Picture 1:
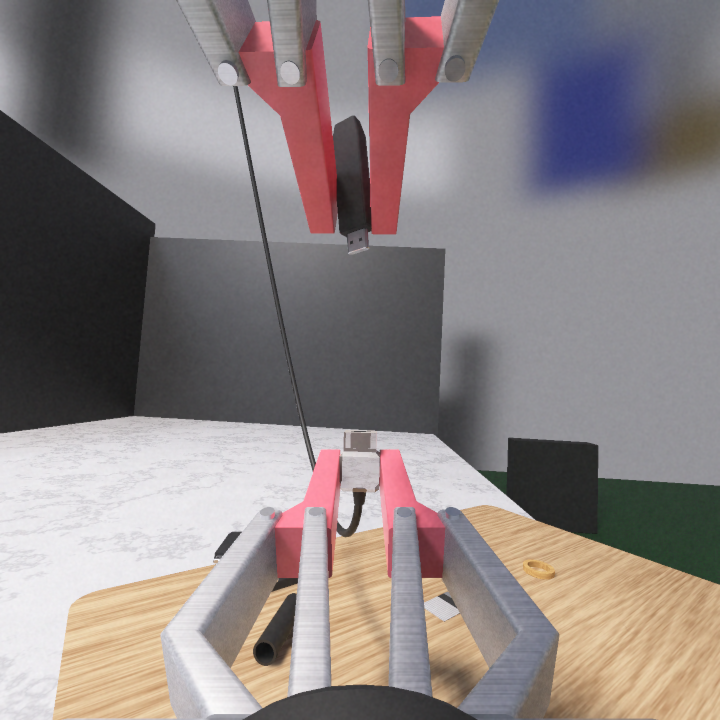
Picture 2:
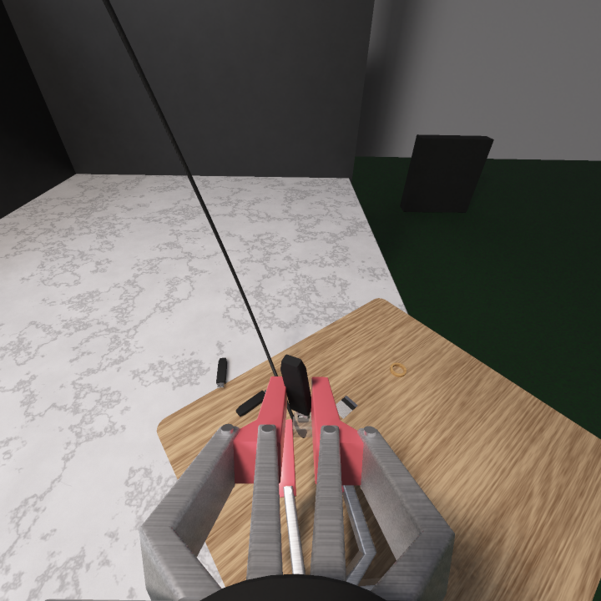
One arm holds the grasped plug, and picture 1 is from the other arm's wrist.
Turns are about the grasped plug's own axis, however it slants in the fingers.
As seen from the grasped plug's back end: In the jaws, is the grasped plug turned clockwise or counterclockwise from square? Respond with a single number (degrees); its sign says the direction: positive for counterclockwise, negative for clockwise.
-27
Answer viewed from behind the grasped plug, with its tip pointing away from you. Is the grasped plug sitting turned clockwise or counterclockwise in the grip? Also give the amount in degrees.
Clockwise, 27°
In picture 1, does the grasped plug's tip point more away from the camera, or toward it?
Toward
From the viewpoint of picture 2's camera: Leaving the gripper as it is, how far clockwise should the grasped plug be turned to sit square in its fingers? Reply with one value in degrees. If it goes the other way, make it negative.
-27
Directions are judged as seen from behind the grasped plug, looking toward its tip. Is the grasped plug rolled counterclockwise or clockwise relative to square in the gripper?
Clockwise
